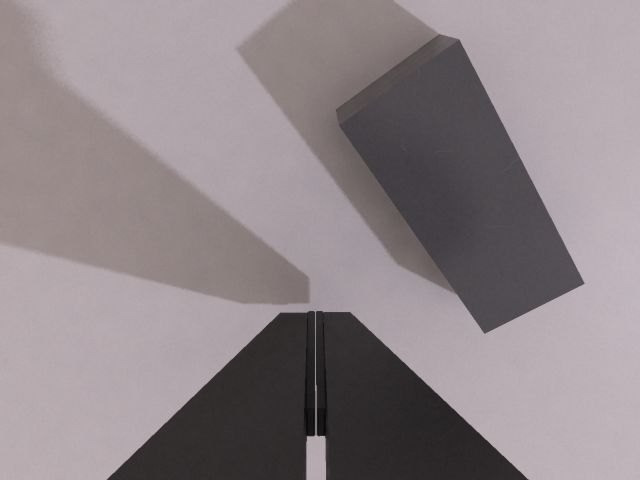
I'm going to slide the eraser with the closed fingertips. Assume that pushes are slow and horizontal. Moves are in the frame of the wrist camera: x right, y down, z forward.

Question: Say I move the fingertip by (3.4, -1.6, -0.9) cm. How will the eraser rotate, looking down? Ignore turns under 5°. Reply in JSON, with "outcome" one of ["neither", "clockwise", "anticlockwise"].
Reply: {"outcome": "anticlockwise"}
